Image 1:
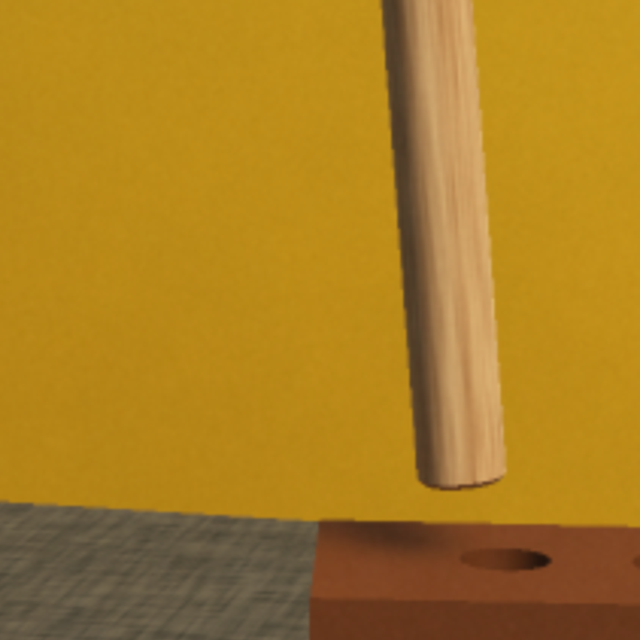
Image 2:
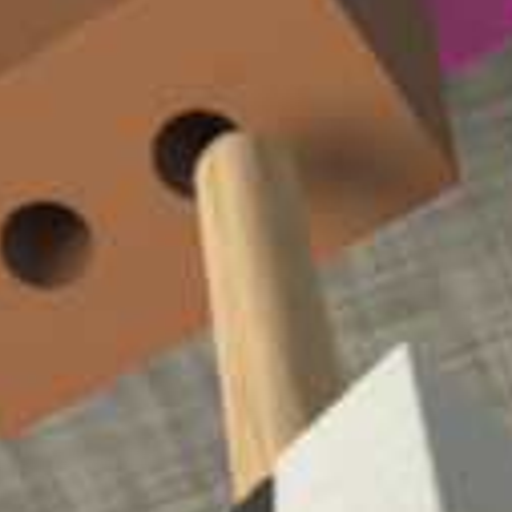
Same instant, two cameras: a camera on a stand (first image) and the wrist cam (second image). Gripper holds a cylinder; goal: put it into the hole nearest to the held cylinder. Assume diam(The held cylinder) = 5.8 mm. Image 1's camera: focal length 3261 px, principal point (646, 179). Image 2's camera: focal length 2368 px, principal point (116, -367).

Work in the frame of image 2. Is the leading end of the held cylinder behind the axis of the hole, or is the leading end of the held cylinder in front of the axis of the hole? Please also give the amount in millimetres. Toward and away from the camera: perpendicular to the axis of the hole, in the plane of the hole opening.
1.2 mm in front

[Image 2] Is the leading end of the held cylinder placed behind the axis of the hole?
no

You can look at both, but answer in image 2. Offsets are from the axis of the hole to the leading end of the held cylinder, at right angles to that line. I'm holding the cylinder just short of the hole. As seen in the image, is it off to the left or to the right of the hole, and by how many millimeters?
To the right, 2.7 mm

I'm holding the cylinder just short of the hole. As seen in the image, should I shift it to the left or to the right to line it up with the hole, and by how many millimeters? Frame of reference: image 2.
To the left, 2.7 mm

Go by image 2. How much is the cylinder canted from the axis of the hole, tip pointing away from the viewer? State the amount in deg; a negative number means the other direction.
4

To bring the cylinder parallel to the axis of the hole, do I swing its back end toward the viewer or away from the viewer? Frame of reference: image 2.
away

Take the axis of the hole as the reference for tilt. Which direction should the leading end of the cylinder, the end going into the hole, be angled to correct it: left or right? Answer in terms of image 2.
right

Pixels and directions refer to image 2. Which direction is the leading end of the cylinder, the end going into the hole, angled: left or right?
left
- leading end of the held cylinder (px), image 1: (462, 480)
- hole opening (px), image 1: (505, 559)
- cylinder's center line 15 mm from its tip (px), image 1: (445, 251)
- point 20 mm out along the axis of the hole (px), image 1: (515, 252)
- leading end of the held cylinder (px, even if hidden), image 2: (245, 176)
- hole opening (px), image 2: (200, 155)
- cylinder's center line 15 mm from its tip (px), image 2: (265, 289)
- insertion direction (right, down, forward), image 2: [0.07, -0.23, 0.97]
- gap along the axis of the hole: 4.9 mm
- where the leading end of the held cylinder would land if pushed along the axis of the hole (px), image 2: (246, 139)
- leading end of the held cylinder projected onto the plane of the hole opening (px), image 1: (459, 556)
